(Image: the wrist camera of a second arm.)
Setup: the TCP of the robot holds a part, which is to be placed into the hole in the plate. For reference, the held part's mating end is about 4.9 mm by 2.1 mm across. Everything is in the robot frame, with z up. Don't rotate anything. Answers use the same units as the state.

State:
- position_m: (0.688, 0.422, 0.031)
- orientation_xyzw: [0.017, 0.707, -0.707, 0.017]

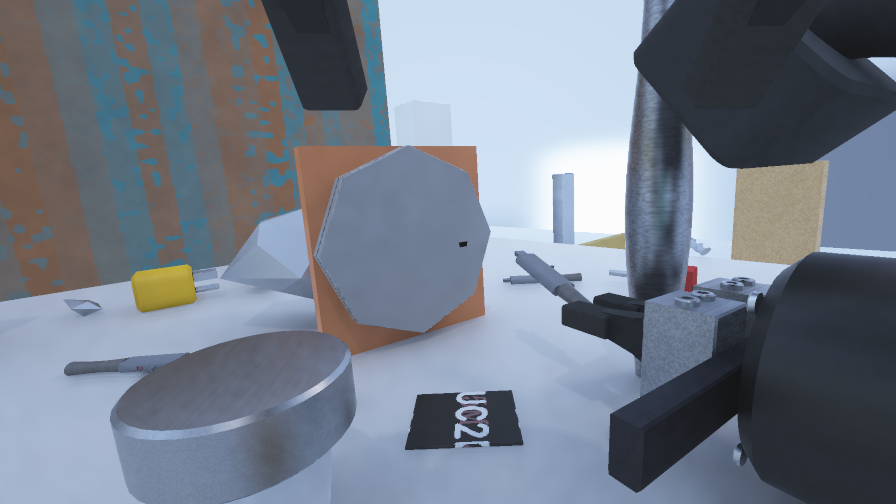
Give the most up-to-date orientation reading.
[0.017, 0.707, -0.707, 0.017]
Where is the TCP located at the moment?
(0.688, 0.422, 0.031)
